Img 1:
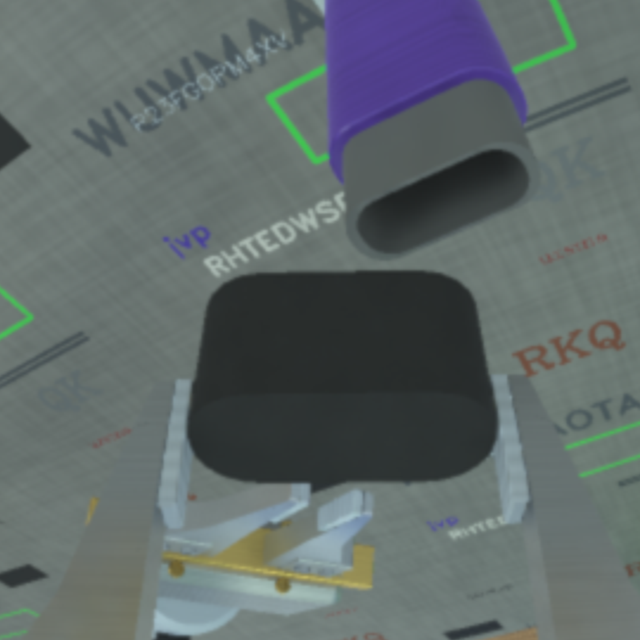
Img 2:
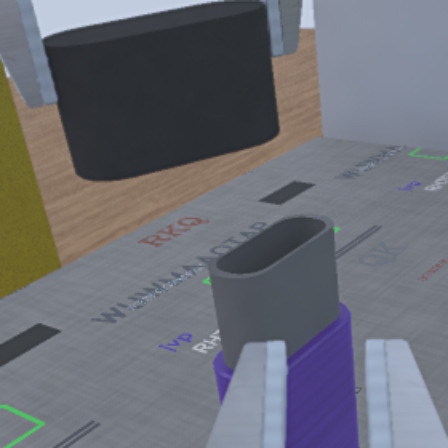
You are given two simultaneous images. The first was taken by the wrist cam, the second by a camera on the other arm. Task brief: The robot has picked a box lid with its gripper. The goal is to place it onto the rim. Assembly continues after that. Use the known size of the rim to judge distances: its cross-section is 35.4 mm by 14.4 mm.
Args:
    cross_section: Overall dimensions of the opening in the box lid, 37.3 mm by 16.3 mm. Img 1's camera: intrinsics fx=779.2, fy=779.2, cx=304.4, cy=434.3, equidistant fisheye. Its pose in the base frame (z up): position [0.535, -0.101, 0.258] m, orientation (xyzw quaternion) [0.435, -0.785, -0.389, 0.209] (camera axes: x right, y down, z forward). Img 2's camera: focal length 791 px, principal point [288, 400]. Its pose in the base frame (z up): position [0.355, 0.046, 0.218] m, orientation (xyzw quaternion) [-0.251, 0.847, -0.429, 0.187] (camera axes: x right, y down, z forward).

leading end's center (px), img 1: [341, 318]
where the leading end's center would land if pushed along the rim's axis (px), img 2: [201, 269]
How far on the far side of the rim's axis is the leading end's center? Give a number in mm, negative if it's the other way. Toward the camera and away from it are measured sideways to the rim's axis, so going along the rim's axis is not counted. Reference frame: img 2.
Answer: -8.2
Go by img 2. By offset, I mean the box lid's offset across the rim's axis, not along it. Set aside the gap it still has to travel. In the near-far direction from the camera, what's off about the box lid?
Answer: It's too near the camera.
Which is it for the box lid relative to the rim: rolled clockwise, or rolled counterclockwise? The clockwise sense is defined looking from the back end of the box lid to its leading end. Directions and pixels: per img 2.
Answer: clockwise
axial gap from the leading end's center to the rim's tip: 25.0 mm
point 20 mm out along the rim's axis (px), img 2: [261, 152]
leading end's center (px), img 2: [179, 150]
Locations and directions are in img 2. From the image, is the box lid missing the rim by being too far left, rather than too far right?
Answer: Yes
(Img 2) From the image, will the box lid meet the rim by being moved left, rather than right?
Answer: No
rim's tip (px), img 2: [272, 243]
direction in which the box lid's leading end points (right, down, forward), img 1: [0.02, -0.79, 0.61]
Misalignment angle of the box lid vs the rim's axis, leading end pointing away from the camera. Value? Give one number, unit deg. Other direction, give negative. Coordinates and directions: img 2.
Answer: 0
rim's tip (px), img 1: [442, 203]
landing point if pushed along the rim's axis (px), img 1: [338, 218]
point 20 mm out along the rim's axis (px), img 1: [457, 280]
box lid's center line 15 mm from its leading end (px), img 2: [163, 67]
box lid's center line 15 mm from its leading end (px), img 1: [342, 395]
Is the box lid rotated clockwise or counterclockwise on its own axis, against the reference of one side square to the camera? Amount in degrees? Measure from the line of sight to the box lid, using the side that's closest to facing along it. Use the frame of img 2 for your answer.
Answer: 15 degrees counterclockwise
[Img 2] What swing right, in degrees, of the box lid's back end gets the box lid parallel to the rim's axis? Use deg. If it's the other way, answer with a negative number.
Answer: 1
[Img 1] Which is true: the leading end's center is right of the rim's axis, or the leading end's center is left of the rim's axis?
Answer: left
